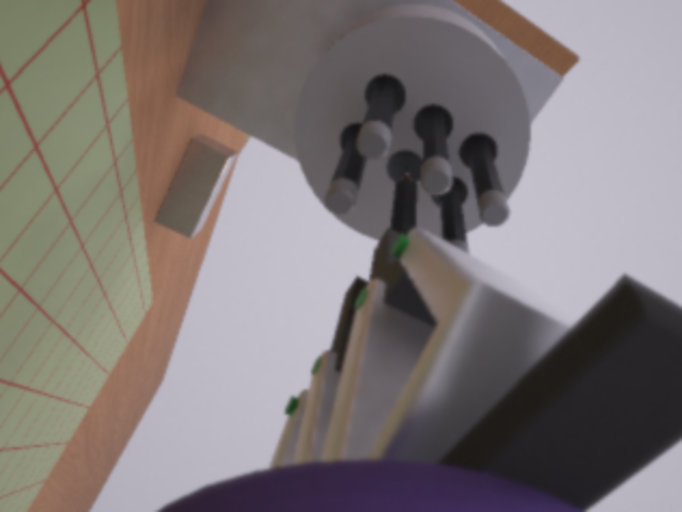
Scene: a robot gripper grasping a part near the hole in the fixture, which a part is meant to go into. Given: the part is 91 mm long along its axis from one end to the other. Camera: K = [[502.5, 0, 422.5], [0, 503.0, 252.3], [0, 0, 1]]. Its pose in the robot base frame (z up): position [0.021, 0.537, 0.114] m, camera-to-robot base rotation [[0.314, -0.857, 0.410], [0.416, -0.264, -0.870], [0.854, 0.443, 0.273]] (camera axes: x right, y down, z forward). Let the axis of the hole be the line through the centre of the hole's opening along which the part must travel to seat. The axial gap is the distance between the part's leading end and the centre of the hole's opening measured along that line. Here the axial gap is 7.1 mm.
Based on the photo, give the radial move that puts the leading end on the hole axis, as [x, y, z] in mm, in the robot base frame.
[-0.3, -0.5, -0.7]
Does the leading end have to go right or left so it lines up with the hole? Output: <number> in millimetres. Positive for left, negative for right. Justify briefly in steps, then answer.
Leading end at (407, 174), hole at (405, 168)
Gap along the axis ≈ 7.1 mm
Pushed straight in, it lands at (407, 168)
Its miss has a component of 2.2 px right
Scale that way ≈ 2.43 px/mm
Offset = 2.2 / 2.43 = 0.9 mm
=> +0.9
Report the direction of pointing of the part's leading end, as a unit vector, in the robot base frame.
[0.80, -0.60, 0.00]
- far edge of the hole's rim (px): (404, 185)
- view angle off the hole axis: 22 deg
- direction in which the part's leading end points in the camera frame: [0.00, -0.53, 0.85]
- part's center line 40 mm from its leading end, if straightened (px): (404, 222)
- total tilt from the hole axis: 0 deg
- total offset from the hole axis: 0.9 mm
